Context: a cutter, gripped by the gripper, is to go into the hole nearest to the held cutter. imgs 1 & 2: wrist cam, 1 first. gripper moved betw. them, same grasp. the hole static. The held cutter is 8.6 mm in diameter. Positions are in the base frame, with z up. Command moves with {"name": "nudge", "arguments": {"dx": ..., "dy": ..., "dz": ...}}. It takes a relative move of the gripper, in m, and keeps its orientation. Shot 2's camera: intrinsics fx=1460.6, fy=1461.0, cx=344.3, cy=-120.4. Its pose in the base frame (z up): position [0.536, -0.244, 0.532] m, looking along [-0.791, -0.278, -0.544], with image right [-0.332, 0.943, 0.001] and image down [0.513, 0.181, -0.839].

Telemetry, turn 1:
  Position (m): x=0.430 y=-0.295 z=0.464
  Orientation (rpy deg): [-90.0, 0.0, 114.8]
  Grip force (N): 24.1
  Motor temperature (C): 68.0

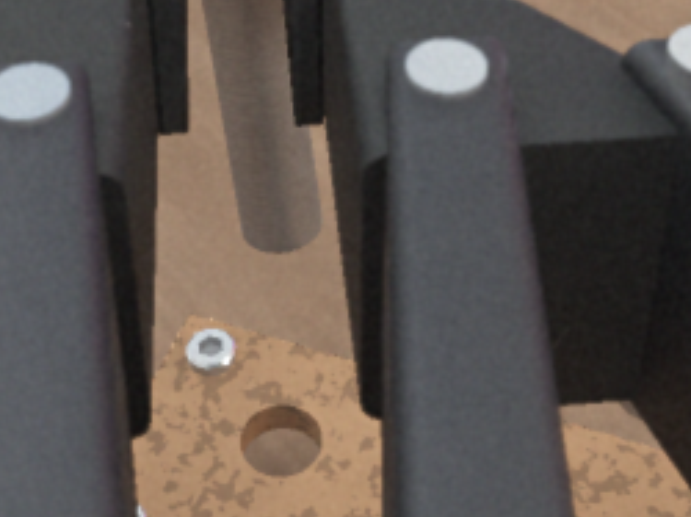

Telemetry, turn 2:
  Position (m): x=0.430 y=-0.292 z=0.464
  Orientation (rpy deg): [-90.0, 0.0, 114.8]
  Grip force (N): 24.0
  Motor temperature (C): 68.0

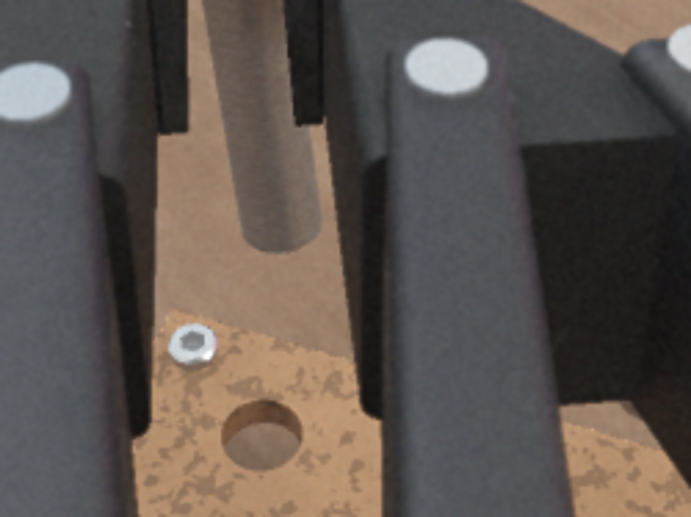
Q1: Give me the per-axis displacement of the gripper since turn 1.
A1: x=0.000 y=0.003 z=0.000
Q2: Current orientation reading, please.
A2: [-90.0, 0.0, 114.8]
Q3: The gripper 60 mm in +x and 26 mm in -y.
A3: {"name": "nudge", "arguments": {"dx": 0.060, "dy": -0.026, "dz": 0.000}}
